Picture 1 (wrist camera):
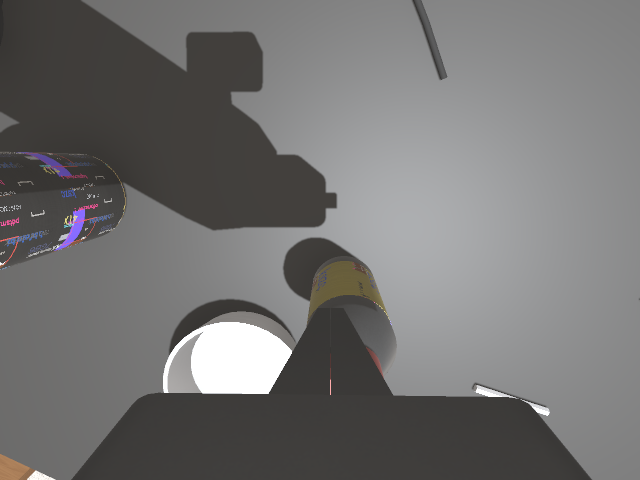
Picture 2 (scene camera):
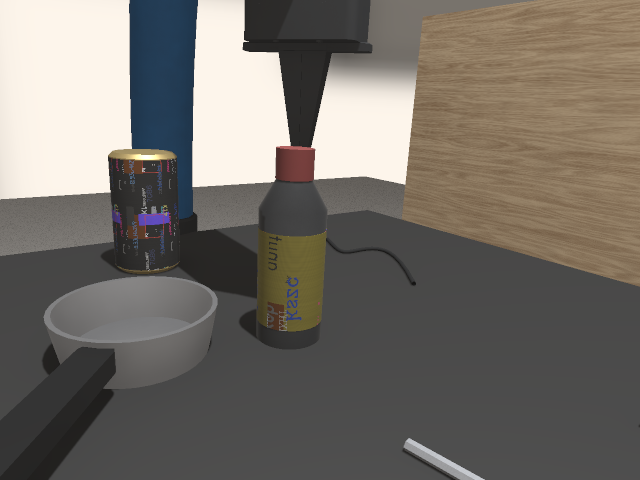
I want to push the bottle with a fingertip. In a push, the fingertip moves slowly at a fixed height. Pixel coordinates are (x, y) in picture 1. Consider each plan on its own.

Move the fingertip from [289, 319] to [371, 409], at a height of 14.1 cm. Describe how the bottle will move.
It starts to tip over.

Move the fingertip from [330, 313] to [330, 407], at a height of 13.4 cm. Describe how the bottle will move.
It starts to tip over.
